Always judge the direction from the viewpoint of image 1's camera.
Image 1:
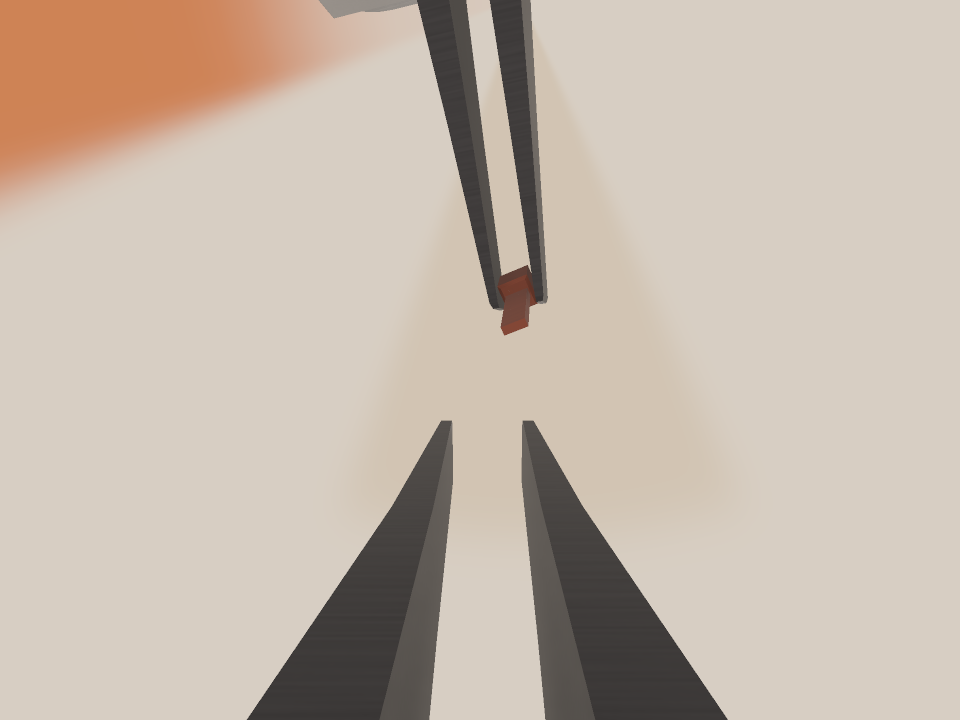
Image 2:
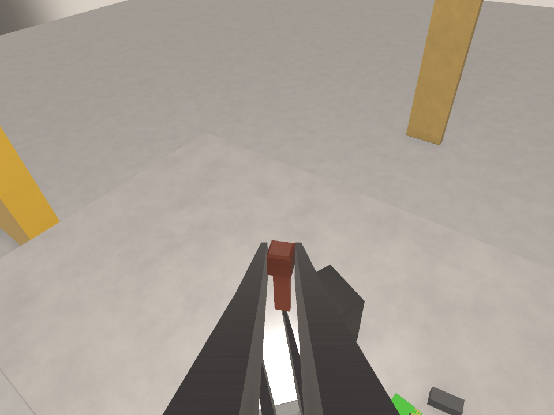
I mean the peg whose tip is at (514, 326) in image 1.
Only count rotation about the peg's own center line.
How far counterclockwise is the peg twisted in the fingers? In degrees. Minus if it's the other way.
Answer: +12.8

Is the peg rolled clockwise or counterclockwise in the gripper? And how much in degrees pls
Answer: Counterclockwise, 12.8 degrees
